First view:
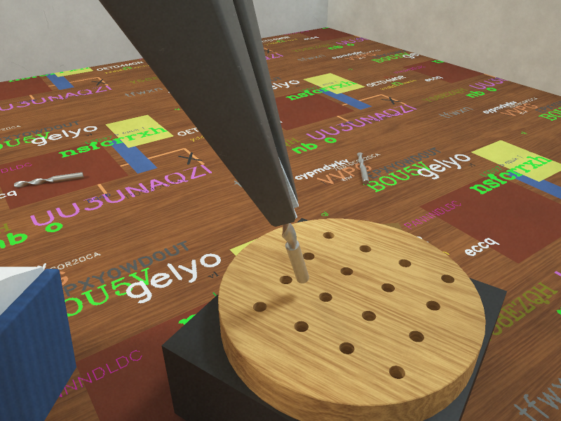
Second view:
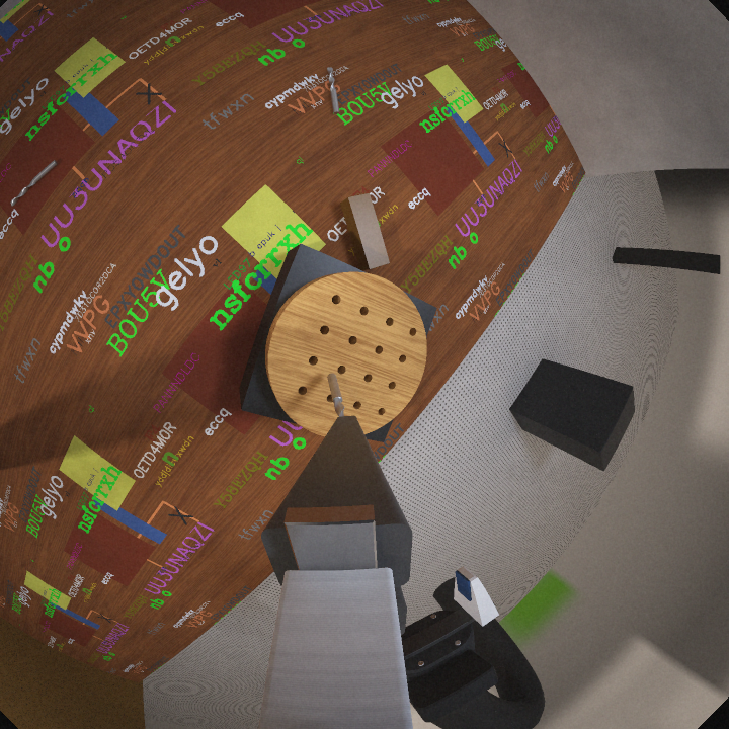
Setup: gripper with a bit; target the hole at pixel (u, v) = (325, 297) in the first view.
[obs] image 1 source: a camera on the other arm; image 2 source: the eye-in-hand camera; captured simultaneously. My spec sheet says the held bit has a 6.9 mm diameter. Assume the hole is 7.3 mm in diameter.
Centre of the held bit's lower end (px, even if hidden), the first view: [303, 278]
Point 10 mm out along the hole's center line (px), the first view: [326, 283]
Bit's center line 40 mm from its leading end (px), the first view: [288, 232]
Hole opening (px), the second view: [341, 369]
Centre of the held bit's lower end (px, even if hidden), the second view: [331, 376]
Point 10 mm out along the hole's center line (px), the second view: [346, 372]
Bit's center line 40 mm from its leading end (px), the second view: [340, 409]
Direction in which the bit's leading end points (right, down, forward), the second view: [-0.21, -0.51, 0.83]
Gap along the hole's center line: 12 mm
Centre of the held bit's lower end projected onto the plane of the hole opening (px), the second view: [327, 372]
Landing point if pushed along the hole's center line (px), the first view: [302, 295]
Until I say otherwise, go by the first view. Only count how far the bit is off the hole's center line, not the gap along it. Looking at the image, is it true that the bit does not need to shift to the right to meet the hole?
No
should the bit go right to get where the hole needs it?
yes
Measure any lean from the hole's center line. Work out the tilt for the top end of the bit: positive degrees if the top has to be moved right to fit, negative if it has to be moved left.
+11°
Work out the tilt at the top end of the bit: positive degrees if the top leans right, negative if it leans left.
-11°
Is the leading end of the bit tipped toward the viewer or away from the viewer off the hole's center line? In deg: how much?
Away, 17 deg
